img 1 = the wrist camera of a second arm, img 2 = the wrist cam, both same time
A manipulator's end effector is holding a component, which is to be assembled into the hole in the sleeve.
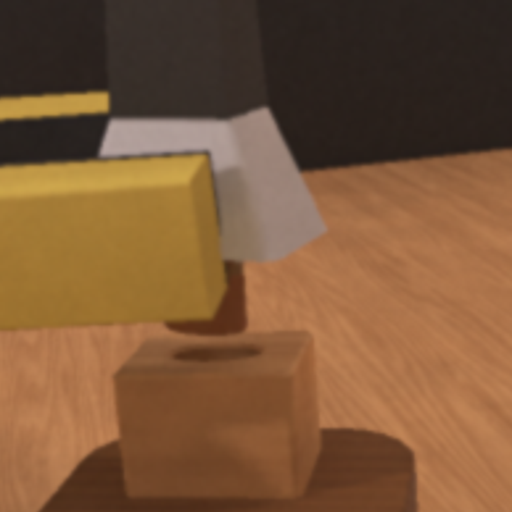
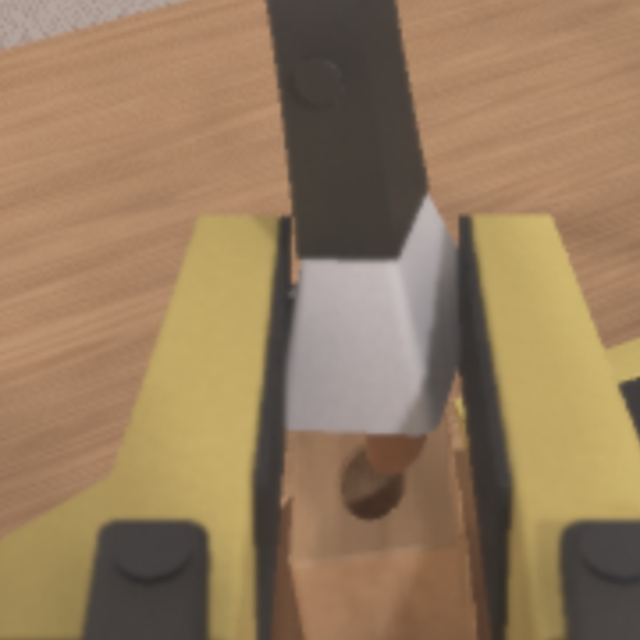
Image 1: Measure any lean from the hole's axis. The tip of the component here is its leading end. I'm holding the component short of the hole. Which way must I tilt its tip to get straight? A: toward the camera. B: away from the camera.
A
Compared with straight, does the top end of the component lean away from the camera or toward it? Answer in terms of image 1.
toward
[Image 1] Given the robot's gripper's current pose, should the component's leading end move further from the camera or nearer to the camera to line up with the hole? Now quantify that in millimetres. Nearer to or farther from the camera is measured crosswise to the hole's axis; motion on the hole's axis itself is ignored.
2.9 mm further
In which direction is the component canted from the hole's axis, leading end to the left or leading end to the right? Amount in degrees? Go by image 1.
1.3° left
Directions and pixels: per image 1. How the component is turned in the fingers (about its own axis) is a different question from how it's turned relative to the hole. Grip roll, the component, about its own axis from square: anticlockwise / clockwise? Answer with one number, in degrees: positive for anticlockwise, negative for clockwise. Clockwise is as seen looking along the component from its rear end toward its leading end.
-14.5
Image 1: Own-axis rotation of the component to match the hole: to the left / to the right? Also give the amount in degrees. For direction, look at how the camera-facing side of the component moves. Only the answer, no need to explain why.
14.2° right
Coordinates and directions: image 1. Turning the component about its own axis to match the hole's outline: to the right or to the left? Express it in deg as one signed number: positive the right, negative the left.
14.2
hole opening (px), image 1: [215, 351]
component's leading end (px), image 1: [205, 327]
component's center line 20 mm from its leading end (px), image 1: [191, 138]
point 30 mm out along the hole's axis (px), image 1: [188, 70]
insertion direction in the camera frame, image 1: [0.08, 0.95, 0.30]
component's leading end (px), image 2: [397, 442]
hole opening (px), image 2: [372, 478]
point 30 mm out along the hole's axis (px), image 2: [320, 192]
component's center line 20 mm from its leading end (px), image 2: [369, 248]
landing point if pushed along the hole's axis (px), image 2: [403, 475]
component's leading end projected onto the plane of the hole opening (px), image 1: [208, 360]
